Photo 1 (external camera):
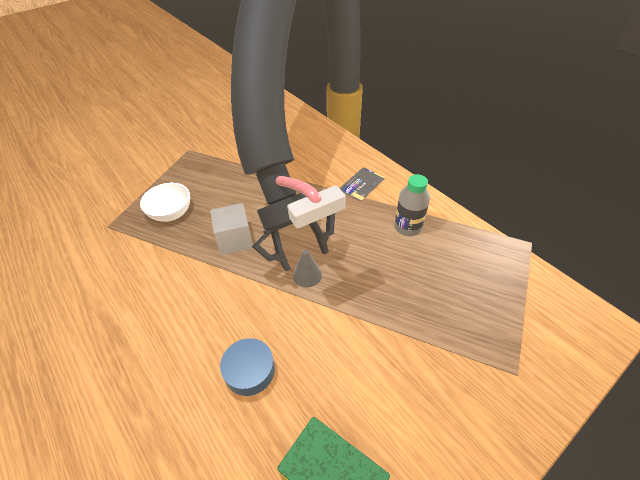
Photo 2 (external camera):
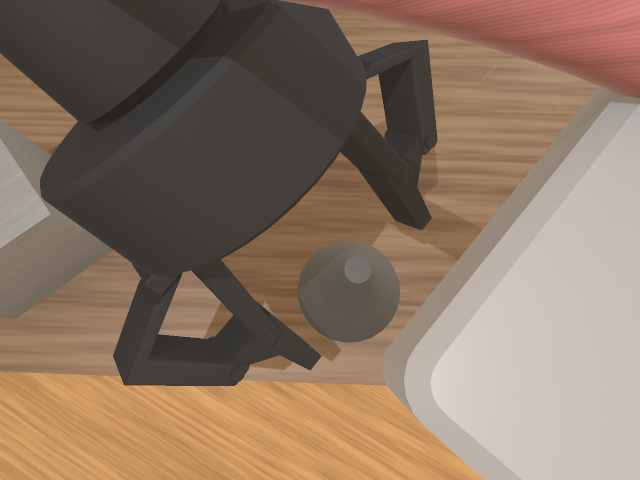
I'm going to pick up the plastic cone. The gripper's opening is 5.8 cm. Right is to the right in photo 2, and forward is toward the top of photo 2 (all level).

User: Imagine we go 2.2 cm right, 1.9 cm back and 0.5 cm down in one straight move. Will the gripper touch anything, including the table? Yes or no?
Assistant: No
